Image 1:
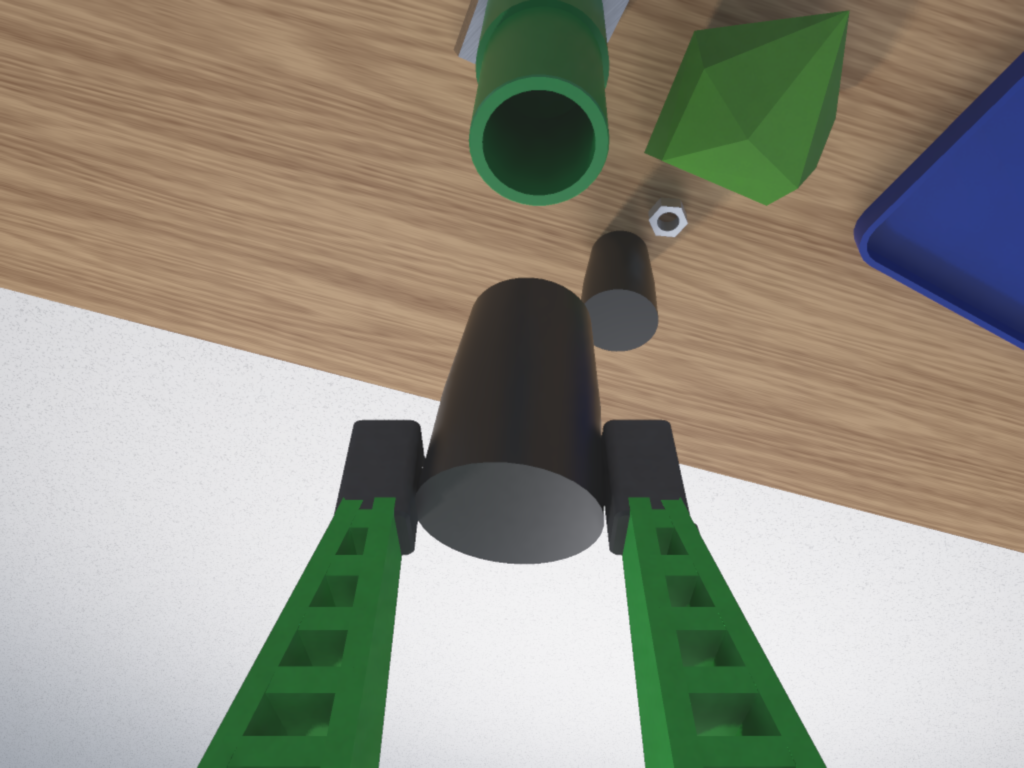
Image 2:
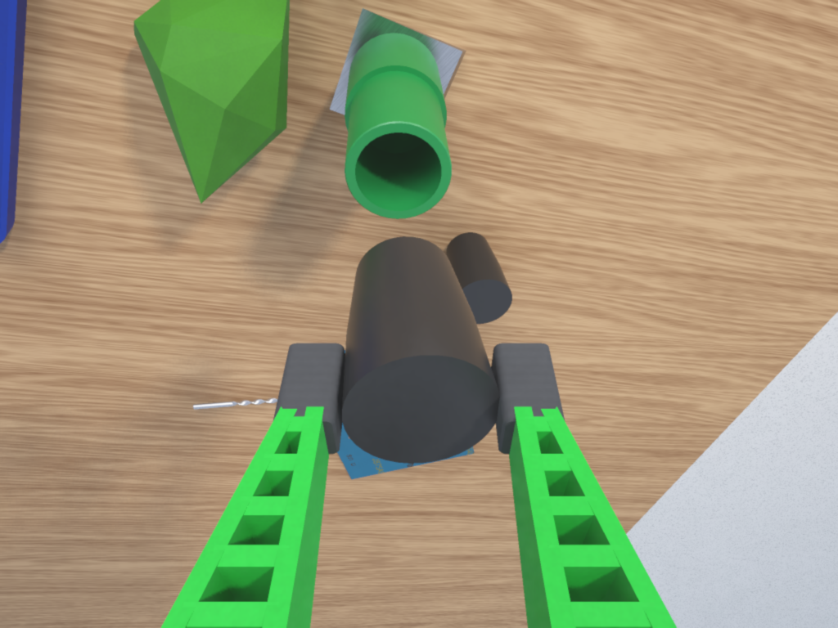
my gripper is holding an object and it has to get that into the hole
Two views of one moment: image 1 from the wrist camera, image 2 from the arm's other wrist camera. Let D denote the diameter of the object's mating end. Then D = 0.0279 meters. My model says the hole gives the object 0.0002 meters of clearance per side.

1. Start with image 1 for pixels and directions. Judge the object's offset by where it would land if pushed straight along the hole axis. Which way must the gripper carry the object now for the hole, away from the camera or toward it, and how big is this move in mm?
Toward the camera, 4.8 mm.
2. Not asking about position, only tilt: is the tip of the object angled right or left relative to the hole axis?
right
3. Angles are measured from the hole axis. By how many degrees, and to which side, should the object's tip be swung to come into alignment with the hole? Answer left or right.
3 degrees, left
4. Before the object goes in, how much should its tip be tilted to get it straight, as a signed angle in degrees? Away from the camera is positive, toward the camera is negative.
+2°
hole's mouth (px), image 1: (538, 145)
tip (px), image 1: (530, 324)
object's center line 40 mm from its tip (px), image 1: (510, 498)
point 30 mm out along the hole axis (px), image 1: (535, 212)
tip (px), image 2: (404, 278)
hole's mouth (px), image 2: (398, 173)
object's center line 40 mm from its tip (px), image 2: (420, 399)
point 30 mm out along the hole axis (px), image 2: (400, 223)
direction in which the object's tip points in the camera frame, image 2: [-0.10, -0.62, 0.77]
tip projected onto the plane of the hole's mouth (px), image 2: (398, 160)
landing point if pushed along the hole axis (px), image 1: (537, 163)
